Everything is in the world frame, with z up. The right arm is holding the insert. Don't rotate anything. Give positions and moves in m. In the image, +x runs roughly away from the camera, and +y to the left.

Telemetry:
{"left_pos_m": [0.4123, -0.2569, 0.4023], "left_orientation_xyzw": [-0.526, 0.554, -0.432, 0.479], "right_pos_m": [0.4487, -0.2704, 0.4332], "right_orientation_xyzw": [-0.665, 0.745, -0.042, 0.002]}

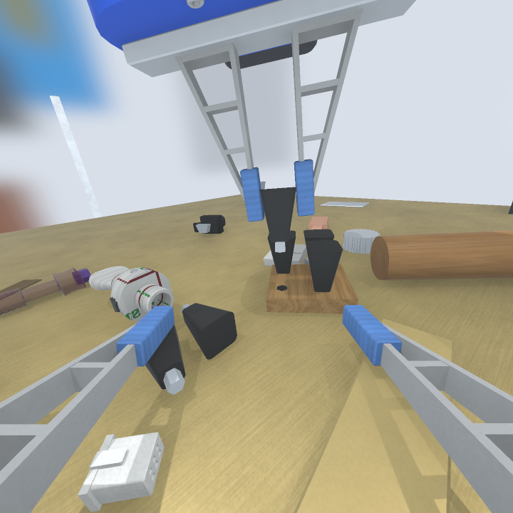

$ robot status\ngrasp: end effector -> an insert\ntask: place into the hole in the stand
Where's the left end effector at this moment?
[0.4123, -0.2569, 0.4023]
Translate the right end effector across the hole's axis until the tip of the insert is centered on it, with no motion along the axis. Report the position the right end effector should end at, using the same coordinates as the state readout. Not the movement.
[0.4522, -0.2707, 0.4332]
